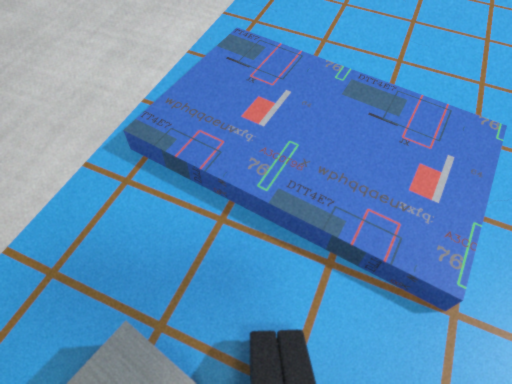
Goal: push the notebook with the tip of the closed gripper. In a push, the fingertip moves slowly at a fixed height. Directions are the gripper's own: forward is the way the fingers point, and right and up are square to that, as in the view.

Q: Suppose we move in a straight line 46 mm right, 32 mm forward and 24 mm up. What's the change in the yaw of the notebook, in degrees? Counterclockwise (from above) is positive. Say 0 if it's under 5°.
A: 15

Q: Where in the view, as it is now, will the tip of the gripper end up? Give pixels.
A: (394, 222)

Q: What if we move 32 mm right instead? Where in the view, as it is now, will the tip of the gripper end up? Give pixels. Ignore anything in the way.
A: (381, 340)
